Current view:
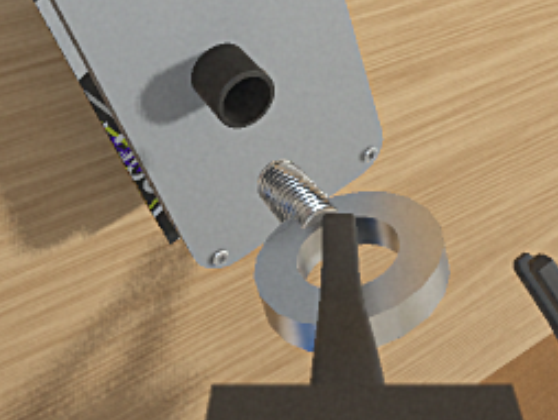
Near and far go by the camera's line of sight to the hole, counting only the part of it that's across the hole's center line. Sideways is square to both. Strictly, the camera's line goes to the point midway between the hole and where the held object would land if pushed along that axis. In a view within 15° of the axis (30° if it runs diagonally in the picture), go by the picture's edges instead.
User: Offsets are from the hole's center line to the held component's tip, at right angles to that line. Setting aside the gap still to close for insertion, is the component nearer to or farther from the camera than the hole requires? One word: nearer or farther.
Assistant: farther

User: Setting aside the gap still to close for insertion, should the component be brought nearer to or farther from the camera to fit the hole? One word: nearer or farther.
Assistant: nearer

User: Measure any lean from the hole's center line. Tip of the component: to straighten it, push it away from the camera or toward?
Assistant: Toward

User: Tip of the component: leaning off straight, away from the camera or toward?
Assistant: Away
